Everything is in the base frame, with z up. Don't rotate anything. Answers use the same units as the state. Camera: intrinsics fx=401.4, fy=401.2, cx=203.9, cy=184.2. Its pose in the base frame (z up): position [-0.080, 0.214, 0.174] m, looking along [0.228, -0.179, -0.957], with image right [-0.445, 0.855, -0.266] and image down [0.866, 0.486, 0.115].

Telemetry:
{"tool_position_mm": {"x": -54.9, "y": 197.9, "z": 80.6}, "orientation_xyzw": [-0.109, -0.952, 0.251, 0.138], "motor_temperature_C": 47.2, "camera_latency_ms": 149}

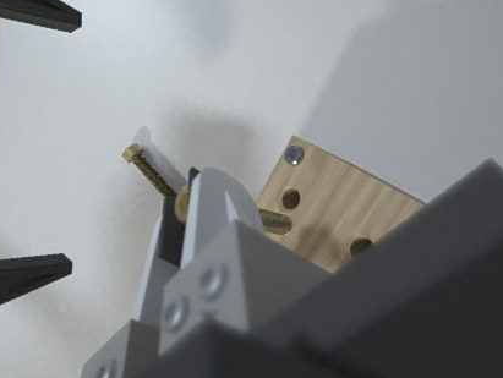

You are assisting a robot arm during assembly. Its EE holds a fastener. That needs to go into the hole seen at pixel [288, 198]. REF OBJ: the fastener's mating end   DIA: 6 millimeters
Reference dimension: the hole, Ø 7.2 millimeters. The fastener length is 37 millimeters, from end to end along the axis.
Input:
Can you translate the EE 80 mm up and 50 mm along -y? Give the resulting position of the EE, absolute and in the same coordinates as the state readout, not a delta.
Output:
{"x": -54.9, "y": 147.9, "z": 160.6}
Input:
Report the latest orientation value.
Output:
[-0.109, -0.952, 0.251, 0.138]
